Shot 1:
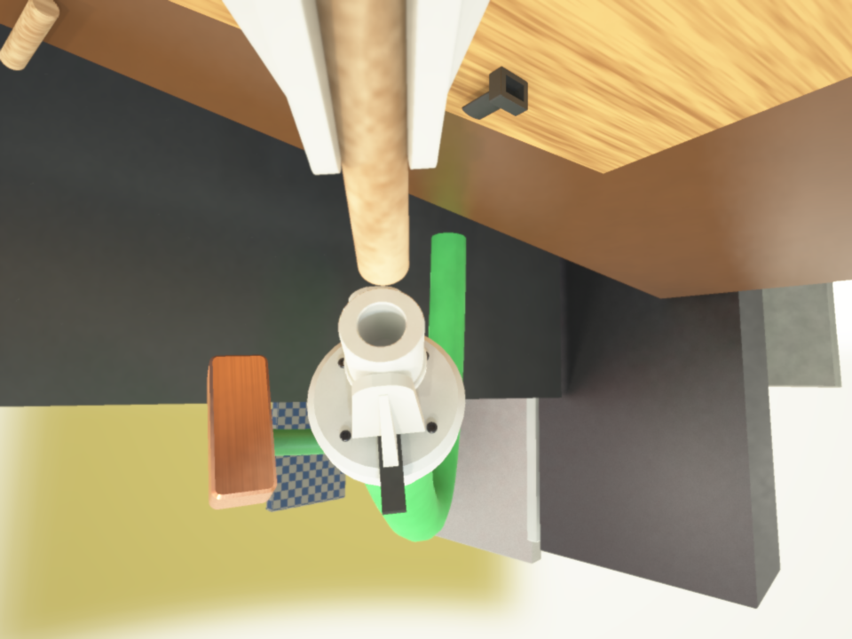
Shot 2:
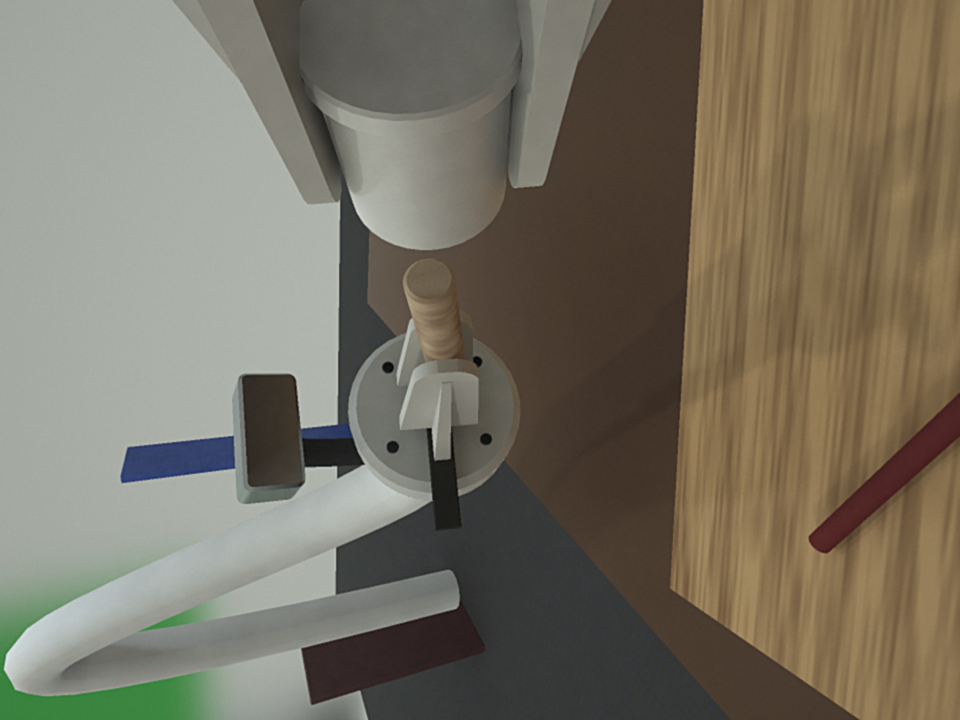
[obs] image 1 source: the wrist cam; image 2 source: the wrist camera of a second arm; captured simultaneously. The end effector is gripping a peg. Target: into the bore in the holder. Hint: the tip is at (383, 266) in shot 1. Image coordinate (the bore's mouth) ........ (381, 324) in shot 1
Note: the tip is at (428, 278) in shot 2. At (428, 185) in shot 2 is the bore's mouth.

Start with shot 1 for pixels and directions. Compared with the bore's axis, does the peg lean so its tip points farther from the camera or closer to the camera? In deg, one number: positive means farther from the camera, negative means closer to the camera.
-1

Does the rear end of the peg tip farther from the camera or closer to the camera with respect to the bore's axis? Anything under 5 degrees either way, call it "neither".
neither

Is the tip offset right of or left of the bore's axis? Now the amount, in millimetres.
right, 2 mm

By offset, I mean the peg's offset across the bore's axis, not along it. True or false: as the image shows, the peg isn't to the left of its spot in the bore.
True

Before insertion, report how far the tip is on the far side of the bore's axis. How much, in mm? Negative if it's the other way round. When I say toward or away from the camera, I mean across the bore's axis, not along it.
-3
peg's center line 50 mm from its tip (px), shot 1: (369, 96)
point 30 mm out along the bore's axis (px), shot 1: (375, 272)
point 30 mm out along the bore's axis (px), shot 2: (440, 270)
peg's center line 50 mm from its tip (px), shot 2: (444, 355)
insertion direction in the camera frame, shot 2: [0.00, -0.37, -0.93]
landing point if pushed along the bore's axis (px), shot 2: (411, 177)
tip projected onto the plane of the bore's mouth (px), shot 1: (389, 332)
